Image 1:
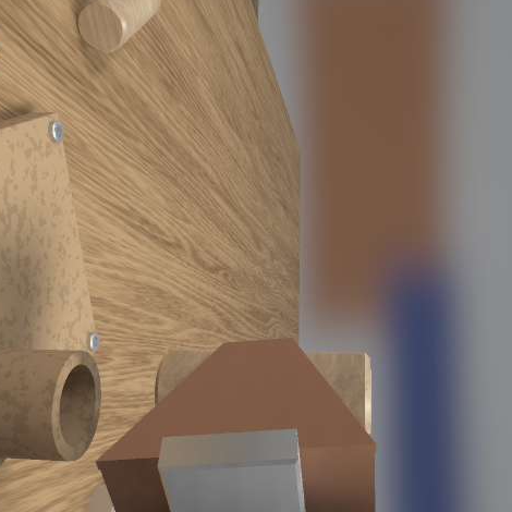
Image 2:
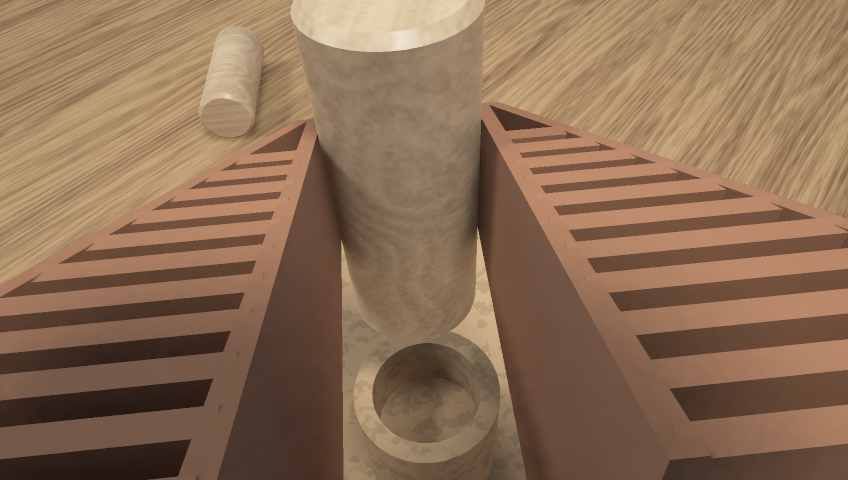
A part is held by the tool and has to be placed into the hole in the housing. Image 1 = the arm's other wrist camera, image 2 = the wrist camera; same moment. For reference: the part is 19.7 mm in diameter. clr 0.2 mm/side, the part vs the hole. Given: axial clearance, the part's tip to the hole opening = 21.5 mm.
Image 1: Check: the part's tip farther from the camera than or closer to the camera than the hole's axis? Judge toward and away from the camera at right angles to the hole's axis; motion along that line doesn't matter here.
Farther

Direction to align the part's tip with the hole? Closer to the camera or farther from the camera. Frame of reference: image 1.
Closer
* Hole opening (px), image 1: (78, 404)
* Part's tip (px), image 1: (166, 388)
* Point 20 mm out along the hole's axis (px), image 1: (154, 407)
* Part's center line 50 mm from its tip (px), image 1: (365, 394)
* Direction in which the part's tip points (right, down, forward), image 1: [-0.98, 0.01, 0.19]
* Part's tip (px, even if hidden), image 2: (415, 293)
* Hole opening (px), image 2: (426, 389)
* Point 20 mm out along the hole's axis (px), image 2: (421, 330)
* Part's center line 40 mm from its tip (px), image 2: (395, 84)
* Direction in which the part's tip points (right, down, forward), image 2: [0.05, 0.67, 0.74]
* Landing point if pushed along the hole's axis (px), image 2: (421, 360)
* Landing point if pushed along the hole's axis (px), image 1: (87, 386)

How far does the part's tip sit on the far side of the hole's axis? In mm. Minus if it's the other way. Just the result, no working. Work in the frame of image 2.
+6.2

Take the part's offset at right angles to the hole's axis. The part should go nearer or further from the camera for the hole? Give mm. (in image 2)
Nearer, 6.2 mm.
